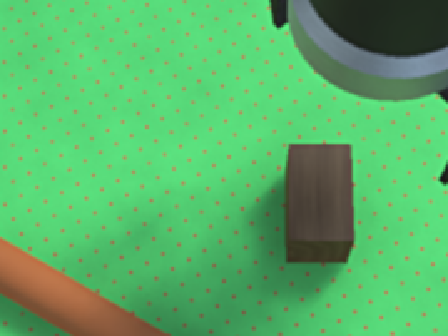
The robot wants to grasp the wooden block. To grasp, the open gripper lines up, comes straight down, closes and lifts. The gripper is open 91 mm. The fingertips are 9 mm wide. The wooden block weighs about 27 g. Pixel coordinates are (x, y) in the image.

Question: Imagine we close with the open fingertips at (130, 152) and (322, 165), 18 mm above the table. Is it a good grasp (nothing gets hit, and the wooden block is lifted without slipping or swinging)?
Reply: No
